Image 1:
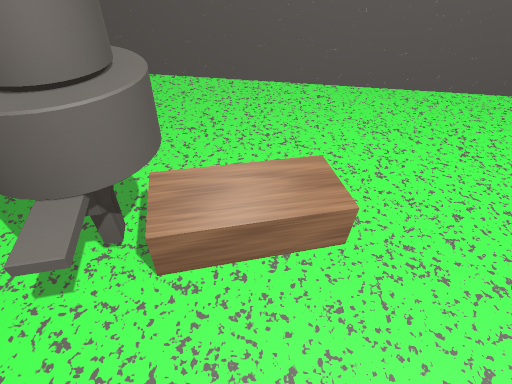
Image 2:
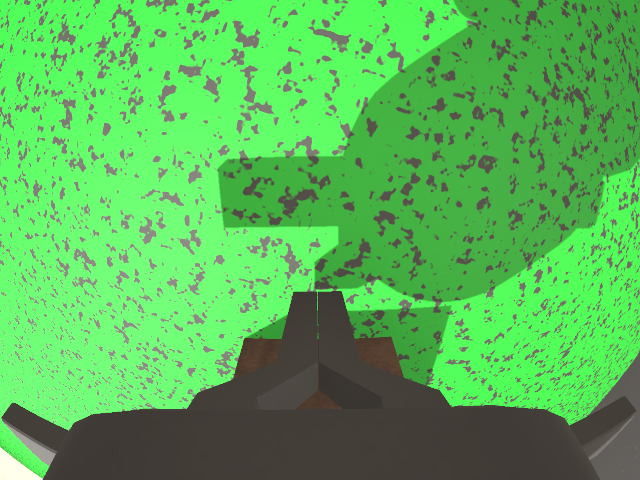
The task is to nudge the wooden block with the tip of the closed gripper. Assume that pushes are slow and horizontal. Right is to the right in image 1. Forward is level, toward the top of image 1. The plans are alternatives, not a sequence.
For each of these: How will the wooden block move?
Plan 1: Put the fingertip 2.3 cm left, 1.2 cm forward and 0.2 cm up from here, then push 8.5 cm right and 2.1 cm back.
It slides, and turns counterclockwise by about 15° (seen from above).
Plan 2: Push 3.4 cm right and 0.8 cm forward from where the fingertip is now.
It slides along with almost no turn.
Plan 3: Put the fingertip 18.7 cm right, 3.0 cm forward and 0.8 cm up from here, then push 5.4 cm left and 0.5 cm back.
It slides along with almost no turn.
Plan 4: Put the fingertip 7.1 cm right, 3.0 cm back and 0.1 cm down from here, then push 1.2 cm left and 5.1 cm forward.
It slides, and turns clockwise by about 35° (seen from above).
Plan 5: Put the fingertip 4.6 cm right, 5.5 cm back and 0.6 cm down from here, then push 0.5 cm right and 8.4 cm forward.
It slides, and turns clockwise by about 45° (seen from above).
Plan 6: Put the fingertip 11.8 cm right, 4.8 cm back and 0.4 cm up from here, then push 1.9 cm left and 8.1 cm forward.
It slides, and turns counterclockwise by about 35° (seen from above).
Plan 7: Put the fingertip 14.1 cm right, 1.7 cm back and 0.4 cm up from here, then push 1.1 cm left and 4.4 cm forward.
It slides, and turns counterclockwise by about 25° (seen from above).
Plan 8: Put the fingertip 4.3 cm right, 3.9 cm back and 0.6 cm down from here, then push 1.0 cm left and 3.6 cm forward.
It slides, and turns clockwise by about 20° (seen from above).
